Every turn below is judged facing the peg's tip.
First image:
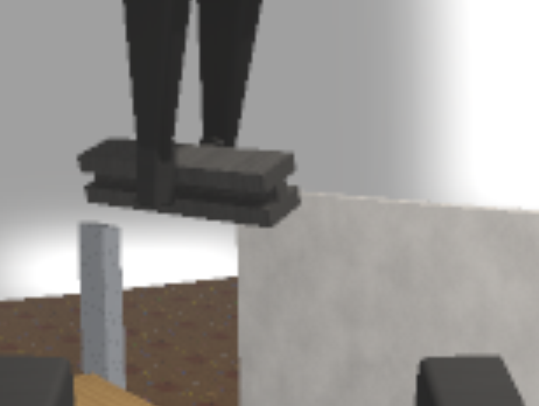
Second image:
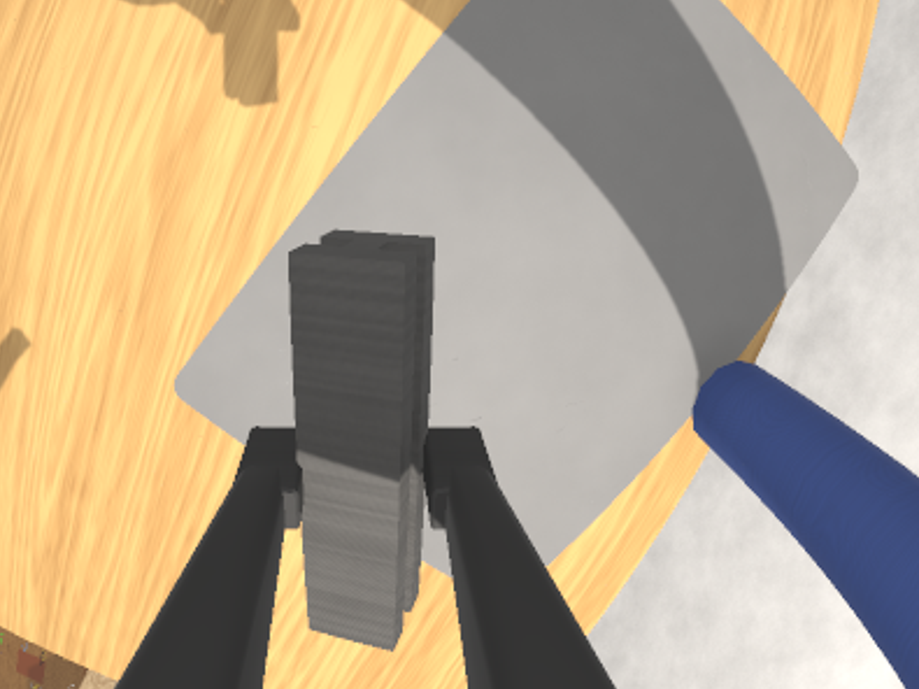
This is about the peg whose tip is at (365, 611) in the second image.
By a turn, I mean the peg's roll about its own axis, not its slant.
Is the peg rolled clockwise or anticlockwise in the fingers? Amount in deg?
20° anticlockwise
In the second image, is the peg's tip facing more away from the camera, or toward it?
away
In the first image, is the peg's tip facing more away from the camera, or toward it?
toward
